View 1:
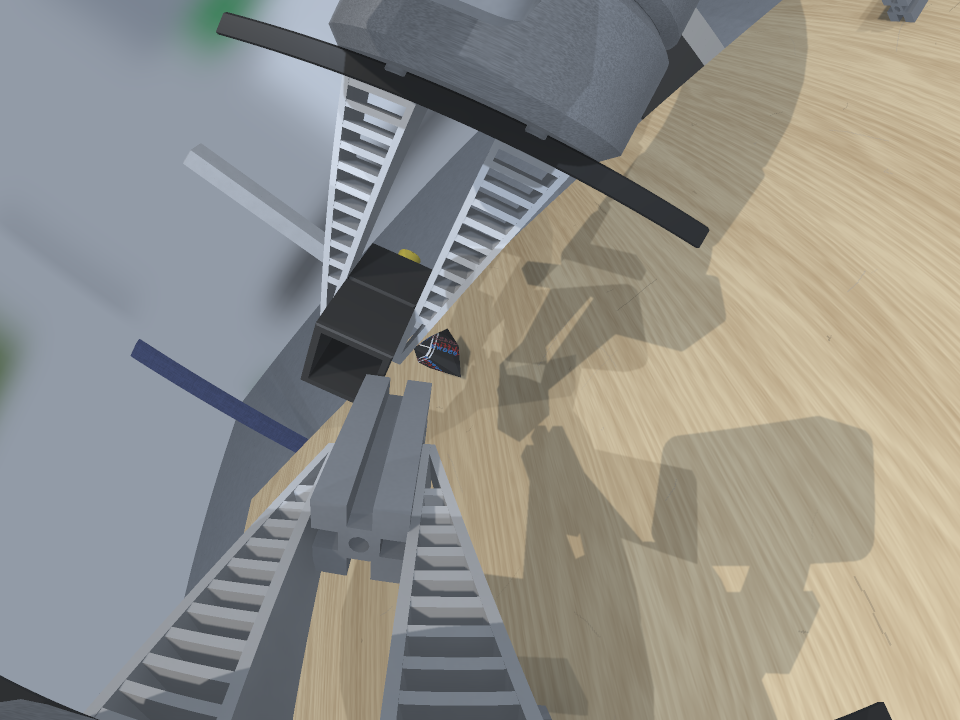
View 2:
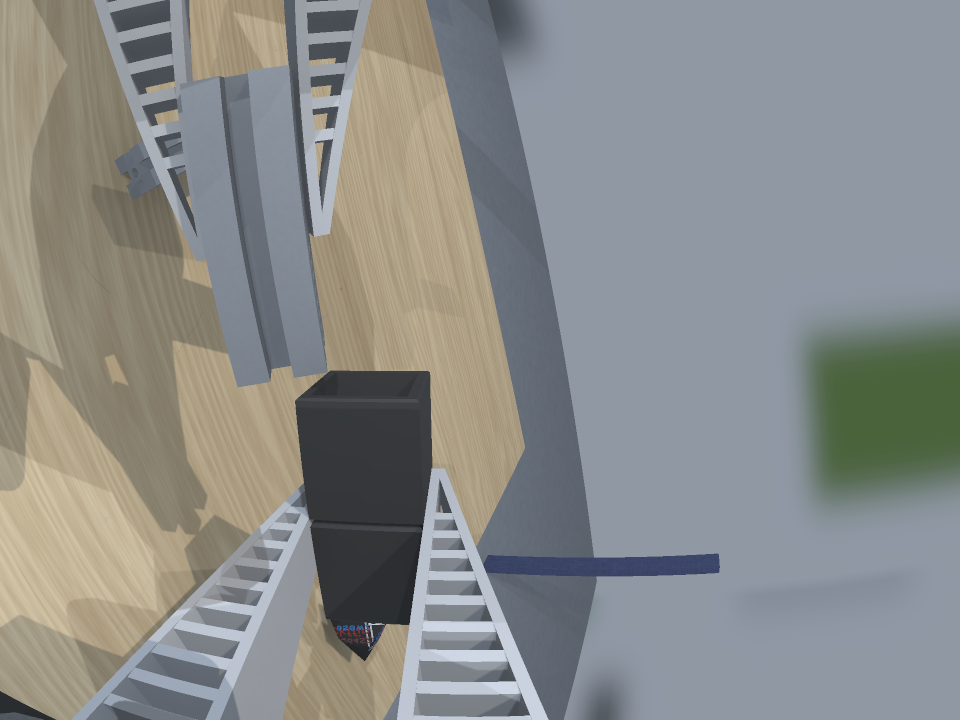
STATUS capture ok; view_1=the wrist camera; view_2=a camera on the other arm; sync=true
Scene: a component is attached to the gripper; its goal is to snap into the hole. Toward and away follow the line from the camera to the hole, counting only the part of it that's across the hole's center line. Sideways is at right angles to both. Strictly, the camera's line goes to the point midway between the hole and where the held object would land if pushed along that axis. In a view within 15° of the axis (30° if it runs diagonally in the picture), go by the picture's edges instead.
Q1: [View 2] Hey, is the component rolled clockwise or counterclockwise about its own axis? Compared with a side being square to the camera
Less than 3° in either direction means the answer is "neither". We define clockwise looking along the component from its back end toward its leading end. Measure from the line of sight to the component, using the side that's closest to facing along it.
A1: Clockwise

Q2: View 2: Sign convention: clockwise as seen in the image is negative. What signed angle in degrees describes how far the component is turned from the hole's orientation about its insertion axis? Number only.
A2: 17.0

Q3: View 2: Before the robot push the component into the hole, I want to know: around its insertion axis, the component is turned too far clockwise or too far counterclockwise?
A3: Too far counterclockwise

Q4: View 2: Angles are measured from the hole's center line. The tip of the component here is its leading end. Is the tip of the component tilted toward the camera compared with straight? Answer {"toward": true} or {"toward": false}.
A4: {"toward": false}

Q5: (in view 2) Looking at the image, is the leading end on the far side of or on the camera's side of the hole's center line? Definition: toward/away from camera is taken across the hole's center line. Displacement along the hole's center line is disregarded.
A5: Far side

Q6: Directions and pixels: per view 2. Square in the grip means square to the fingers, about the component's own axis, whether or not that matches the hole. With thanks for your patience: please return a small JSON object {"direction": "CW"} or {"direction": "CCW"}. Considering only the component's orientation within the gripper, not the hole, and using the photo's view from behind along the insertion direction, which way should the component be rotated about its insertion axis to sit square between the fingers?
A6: {"direction": "CCW"}

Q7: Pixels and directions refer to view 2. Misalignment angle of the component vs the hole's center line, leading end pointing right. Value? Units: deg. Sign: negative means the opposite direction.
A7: 6.2

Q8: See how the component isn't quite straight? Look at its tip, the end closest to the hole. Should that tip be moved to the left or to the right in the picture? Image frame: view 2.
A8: Left

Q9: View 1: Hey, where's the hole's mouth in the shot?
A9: (343, 369)

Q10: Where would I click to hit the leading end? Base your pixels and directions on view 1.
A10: (396, 408)

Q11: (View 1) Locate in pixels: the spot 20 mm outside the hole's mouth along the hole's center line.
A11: (312, 429)

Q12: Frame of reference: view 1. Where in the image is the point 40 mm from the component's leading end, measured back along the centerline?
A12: (365, 518)

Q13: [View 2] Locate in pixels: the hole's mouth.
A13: (367, 383)

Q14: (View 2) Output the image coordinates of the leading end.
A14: (283, 357)

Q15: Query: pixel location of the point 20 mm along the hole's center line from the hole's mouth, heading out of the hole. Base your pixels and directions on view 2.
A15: (363, 262)

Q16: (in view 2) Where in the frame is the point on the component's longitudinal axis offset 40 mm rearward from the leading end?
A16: (244, 119)

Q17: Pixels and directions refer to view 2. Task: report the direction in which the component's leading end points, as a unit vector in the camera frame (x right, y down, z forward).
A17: [0.02, 0.87, 0.50]

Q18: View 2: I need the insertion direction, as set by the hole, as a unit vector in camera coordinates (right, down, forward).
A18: [0.00, 0.98, 0.21]

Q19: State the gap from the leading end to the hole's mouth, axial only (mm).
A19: 4 mm

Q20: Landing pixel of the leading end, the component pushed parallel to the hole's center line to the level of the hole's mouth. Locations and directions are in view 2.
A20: (285, 382)

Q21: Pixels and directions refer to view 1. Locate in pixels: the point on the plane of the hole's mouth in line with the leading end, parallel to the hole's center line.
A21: (401, 395)
